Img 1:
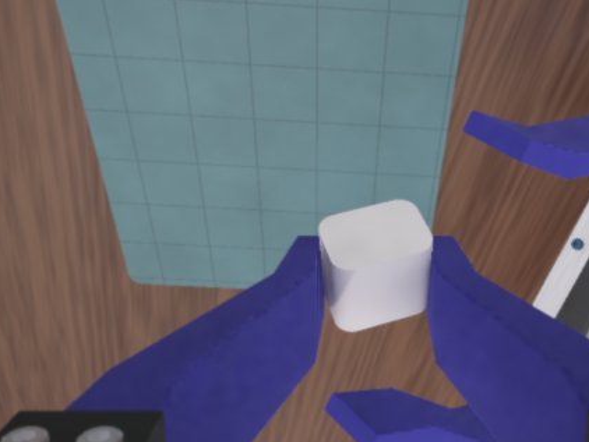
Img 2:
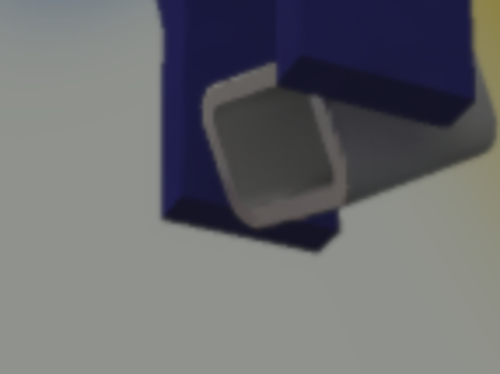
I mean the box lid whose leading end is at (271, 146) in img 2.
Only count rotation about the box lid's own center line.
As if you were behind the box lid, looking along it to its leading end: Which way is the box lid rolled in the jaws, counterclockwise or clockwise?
Counterclockwise

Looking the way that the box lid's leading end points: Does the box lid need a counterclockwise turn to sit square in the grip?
No

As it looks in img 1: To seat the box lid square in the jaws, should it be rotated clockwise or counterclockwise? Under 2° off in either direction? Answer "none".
Clockwise

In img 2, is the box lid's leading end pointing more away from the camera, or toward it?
Toward
